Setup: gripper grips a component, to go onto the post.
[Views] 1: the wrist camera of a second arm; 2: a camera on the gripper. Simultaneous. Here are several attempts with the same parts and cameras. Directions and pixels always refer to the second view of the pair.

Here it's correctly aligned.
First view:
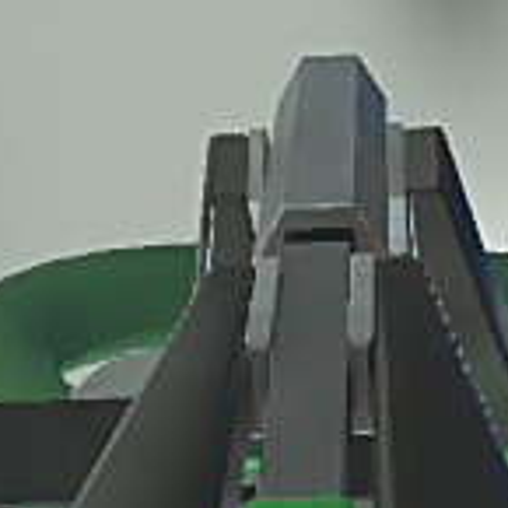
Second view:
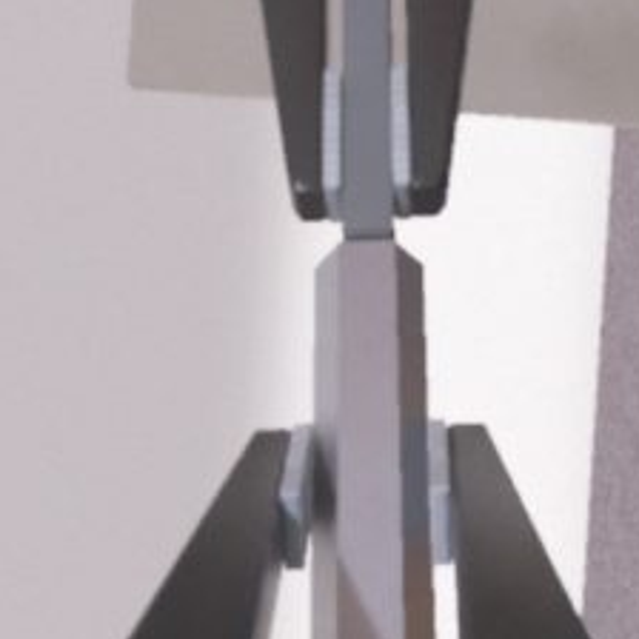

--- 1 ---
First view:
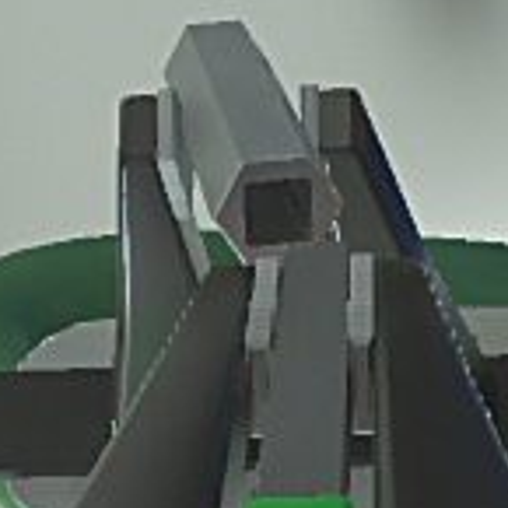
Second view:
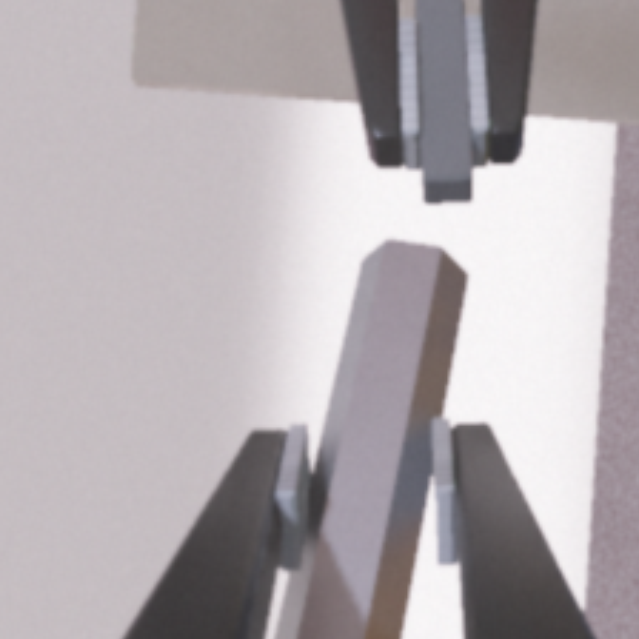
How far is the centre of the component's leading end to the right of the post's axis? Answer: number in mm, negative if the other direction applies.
-4.2
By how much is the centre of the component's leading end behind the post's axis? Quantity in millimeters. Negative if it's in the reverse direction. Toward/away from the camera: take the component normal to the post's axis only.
2.9
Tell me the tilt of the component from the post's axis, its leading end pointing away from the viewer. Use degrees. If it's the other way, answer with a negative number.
-1
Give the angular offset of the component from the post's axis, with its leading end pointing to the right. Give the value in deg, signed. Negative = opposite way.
12
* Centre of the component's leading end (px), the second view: (415, 265)

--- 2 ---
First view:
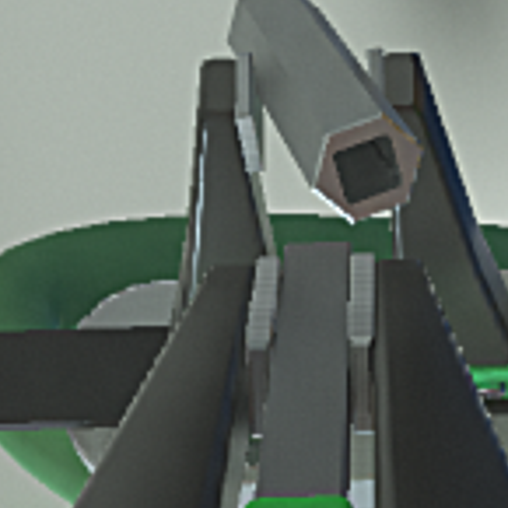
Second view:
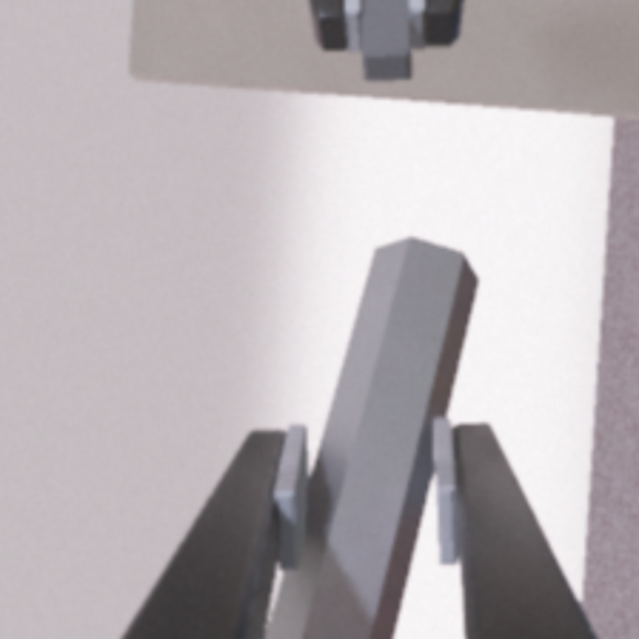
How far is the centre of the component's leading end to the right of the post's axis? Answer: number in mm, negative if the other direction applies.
4.4
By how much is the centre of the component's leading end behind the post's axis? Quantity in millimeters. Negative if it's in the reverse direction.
-1.0
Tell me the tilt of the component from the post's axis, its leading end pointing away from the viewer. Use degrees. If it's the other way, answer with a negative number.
-4
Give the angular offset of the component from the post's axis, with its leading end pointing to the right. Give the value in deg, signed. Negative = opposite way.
15
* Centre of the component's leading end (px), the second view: (428, 261)
